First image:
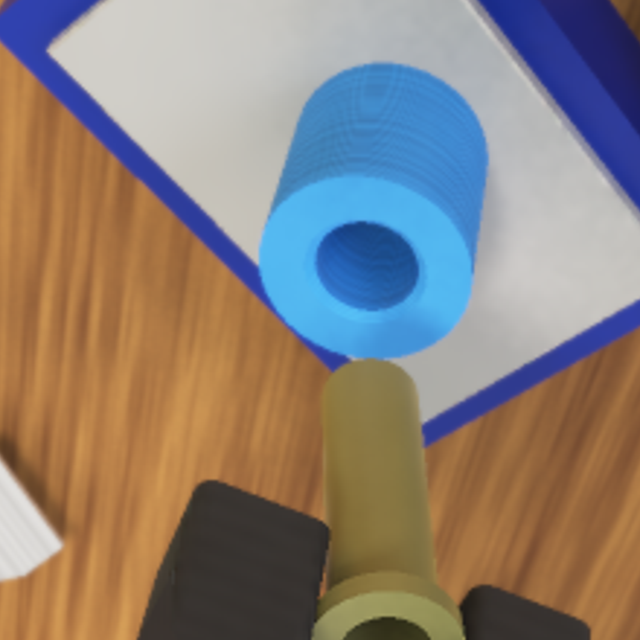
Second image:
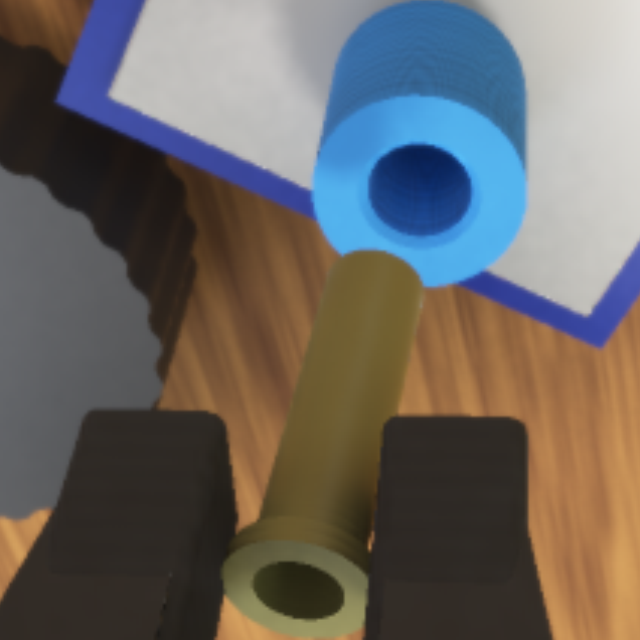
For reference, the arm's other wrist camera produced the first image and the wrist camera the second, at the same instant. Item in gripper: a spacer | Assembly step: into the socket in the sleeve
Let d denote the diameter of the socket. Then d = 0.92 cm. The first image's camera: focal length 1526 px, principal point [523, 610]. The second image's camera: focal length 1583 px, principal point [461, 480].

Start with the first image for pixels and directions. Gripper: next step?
Swing the spacer's tail end 8° to the left and 7° away from the viewer, pivoting on its tip. Shift the spacer 2.6 mm to the left and 1.1 mm toward the viewer. Then guide it straight in.
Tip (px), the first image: [370, 399]
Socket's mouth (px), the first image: [365, 272]
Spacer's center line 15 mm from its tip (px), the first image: [377, 510]
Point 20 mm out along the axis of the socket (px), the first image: [333, 416]
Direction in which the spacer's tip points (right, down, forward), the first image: [-0.11, -0.65, 0.75]
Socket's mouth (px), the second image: [419, 195]
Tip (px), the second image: [375, 287]
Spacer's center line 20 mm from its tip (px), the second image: [328, 472]
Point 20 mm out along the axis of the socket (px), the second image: [407, 323]
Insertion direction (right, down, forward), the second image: [0.03, -0.63, 0.77]
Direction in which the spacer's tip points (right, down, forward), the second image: [0.13, -0.74, 0.66]
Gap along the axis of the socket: 15.7 mm
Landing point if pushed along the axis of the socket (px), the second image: [387, 189]
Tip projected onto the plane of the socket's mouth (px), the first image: [392, 289]
